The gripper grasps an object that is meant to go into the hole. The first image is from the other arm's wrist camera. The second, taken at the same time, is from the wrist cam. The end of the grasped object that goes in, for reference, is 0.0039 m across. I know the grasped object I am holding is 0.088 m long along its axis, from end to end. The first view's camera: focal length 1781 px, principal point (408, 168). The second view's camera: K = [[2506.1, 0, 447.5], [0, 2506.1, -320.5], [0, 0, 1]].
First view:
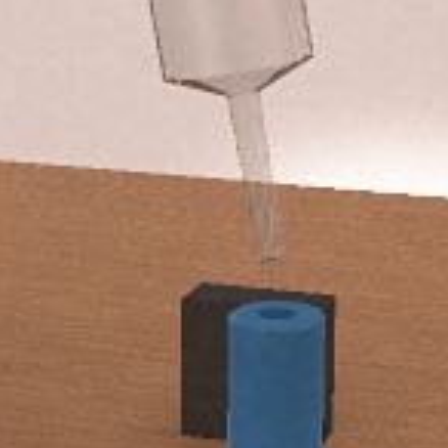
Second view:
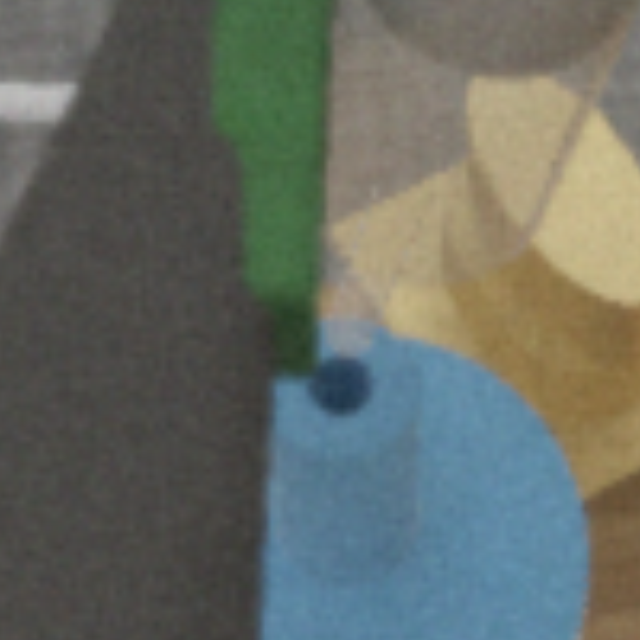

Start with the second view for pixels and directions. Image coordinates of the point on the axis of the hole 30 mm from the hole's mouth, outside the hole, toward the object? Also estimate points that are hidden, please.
(329, 150)
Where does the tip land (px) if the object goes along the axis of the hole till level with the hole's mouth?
(350, 382)
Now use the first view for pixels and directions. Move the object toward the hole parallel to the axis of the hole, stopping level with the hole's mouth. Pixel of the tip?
(271, 313)
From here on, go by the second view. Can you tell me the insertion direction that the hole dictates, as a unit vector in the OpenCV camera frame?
[-0.01, 0.70, 0.72]
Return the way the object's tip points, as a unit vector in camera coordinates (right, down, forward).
[-0.21, 0.67, 0.71]
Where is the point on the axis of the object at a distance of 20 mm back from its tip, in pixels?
(405, 184)
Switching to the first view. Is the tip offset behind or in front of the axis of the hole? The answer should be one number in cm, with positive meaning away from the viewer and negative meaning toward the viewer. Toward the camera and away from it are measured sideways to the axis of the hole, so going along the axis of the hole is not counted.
0.01
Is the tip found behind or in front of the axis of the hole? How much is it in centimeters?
0.01 cm behind
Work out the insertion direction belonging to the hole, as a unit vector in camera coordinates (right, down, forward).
[-0.03, 0.98, 0.21]
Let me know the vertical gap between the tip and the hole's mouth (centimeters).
0.66
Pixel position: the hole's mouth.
(276, 313)
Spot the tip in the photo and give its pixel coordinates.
(271, 259)
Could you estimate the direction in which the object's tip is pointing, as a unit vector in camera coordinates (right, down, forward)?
[0.16, 0.98, 0.12]
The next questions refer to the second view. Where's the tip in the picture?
(347, 335)
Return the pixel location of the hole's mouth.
(341, 385)
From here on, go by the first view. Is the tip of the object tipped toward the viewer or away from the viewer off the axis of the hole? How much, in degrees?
6 degrees toward
